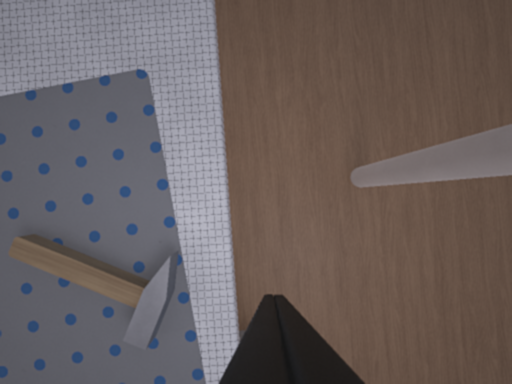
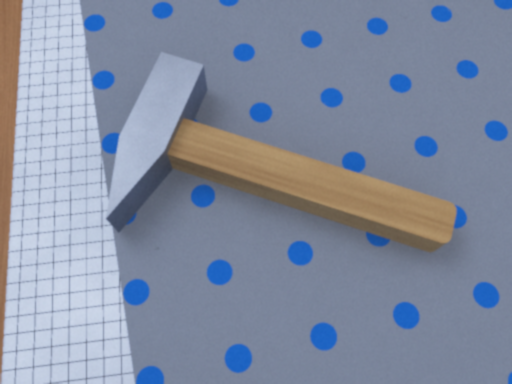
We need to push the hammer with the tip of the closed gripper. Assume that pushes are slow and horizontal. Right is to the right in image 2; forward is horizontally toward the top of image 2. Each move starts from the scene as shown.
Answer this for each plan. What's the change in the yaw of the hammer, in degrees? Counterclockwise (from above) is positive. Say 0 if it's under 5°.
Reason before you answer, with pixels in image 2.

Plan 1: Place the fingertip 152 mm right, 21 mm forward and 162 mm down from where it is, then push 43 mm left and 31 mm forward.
Center of mass: (171, 134)
Path: (170, 221) to (104, 174)
Looking along the push, its line passes 48 mm left of the center of mass.
Pushing on the left turns it clockwise.
Answer: -25

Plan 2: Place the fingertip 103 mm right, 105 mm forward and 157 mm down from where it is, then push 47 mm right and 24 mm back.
Center of mass: (171, 134)
Path: (103, 96) to (172, 129)
The line of the push goes through the center of mass.
That leaves almost no lever to turn it.
Answer: 0
